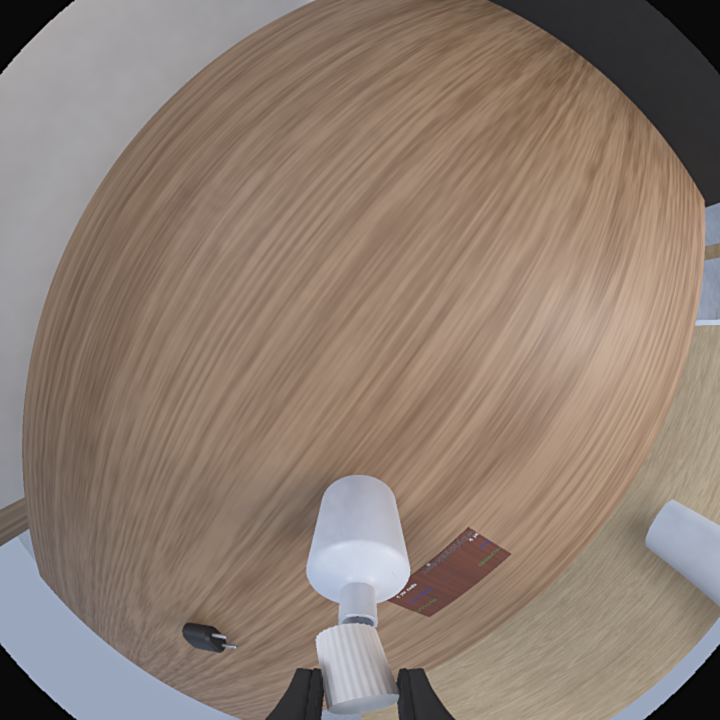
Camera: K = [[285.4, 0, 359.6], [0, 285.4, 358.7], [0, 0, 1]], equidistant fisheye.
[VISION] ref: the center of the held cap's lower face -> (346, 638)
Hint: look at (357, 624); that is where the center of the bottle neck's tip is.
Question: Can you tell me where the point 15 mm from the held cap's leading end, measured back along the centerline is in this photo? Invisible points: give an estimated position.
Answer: (356, 674)

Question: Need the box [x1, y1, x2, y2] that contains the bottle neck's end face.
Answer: [338, 614, 377, 633]

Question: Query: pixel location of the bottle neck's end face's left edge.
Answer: (338, 623)

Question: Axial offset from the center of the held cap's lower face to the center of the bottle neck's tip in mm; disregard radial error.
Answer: 8.3 mm

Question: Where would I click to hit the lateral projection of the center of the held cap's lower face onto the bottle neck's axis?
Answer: (357, 642)

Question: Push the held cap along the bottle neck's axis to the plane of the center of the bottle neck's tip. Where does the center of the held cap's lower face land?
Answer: (347, 619)

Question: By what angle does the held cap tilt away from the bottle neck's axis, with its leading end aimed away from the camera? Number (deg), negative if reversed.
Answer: 0

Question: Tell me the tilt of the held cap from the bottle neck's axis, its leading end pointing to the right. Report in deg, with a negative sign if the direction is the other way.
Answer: -12

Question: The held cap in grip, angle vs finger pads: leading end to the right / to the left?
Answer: left

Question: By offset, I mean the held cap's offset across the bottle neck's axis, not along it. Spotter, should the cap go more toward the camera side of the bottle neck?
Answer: No

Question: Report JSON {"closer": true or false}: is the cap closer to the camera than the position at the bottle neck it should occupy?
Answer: {"closer": true}
